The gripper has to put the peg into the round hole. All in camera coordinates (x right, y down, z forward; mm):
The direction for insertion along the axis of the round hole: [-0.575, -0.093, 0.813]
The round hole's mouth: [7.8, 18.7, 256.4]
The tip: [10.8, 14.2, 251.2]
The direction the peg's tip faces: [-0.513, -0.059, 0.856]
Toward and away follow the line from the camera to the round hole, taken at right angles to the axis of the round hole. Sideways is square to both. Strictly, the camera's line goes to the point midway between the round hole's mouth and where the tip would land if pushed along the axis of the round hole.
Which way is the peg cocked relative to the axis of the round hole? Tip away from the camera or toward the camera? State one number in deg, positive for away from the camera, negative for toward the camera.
5
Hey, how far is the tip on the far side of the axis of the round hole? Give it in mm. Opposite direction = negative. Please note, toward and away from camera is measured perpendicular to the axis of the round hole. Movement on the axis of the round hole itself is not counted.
-1.6
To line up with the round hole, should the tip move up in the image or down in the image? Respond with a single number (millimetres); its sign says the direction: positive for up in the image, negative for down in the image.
-4.7
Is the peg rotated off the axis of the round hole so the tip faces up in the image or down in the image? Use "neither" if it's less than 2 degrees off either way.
neither
